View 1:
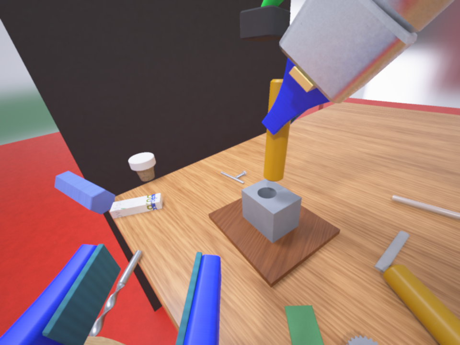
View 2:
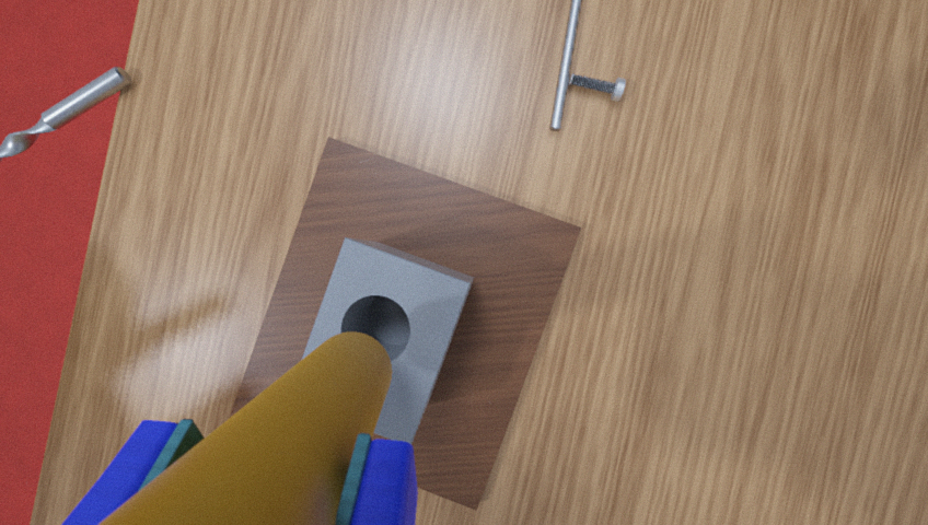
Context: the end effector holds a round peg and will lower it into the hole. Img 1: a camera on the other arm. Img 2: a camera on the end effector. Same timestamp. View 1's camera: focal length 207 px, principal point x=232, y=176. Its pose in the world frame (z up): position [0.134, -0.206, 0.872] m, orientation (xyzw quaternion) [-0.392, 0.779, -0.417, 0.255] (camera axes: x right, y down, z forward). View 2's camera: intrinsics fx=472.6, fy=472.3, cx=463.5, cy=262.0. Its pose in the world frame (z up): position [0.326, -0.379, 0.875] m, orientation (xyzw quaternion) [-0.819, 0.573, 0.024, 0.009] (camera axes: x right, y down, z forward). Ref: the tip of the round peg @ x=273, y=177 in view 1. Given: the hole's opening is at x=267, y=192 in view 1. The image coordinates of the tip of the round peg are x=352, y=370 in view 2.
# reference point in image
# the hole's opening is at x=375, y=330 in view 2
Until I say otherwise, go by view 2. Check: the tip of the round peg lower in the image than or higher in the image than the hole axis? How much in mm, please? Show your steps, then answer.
Tip at x=352, y=370, hole at x=375, y=330
Gap along the axis ≈ 25.1 mm
Pushed straight in, it lands at x=373, y=353
Its miss has a component of 22.8 px toward the bottom of the picture
Scale that way ≈ 2.91 px/mm
Offset = 22.8 / 2.91 = 7.8 mm
Answer: Lower, 7.8 mm
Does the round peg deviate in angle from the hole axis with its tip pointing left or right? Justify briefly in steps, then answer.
Tip at x=352, y=370
50 mm back along its center line: x=305, y=438
If it were straight, that would be at x=274, y=435
The difference has a component of 29.4 px right
At about 5.33 px/mm, that's 29.4 / 5.33 = 5.5 mm
Its back end leans asin(5.5 / 50) = 6° that way, so its tip points left
Answer: Left
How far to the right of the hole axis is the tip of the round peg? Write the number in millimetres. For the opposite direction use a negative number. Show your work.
Tip at x=352, y=370, hole at x=375, y=330
Gap along the axis ≈ 25.1 mm
Pushed straight in, it lands at x=373, y=353
Its miss has a component of 2.2 px left
Scale that way ≈ 2.89 px/mm
Offset = 2.2 / 2.89 = 0.8 mm
Answer: -0.8
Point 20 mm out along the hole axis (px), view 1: x=267, y=179
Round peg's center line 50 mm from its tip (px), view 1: x=277, y=135
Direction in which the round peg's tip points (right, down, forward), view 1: [0.00, 0.89, 0.45]
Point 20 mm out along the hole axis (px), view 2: x=359, y=340
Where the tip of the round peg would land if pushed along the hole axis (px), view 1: x=272, y=194
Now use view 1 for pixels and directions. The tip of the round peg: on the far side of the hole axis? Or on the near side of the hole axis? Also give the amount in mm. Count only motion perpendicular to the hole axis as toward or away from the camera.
Near side, 4.1 mm
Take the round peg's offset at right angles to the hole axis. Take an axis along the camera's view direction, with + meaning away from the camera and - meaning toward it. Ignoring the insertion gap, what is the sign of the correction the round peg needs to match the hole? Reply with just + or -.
+
